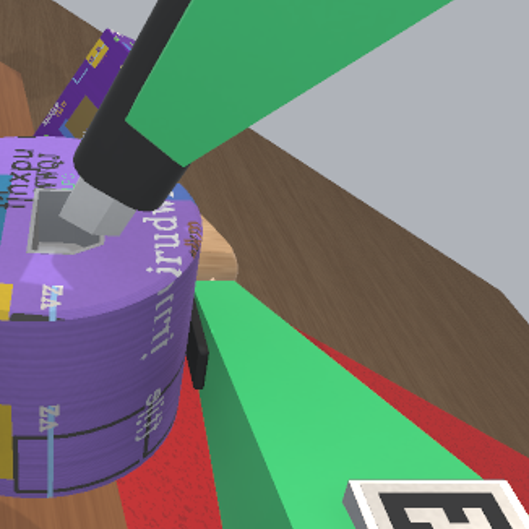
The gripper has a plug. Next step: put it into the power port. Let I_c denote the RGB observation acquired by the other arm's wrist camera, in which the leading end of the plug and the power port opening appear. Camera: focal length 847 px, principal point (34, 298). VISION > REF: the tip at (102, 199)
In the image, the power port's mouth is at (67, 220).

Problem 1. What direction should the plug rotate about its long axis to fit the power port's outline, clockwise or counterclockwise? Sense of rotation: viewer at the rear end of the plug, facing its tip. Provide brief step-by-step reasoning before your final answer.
Across its tip, its midline runs from (75, 184) to (128, 214)
Matched to the power port, that would run from (73, 189) to (130, 208)
So it's rolled about 15° clockwise
Answer: Counterclockwise

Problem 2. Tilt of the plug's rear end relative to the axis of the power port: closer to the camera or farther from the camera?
Closer

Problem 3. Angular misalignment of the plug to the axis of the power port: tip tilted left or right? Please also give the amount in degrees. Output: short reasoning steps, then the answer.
Tip at (102, 199)
10 mm back along its center line: (131, 152)
If it were straight, that would be at (105, 137)
The difference has a component of 26.0 px right
At about 7.22 px/mm, that's 26.0 / 7.22 = 3.6 mm
Its rear end leans asin(3.6 / 10) = 21° that way, so its tip points left
Answer: Left, 21 degrees

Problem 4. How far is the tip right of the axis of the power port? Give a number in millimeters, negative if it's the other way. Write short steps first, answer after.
Tip at (102, 199), power port at (67, 220)
Gap along the axis ≈ 4.0 mm
Pushed straight in, it lands at (100, 222)
Its miss has a component of 33.5 px right
Scale that way ≈ 6.66 px/mm
Offset = 33.5 / 6.66 = 5.0 mm
Answer: 5.0

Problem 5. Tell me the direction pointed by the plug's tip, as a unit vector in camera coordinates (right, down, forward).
[-0.34, 0.56, 0.75]

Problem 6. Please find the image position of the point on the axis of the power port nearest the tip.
(68, 197)

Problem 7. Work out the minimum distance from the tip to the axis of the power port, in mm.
5.0 mm
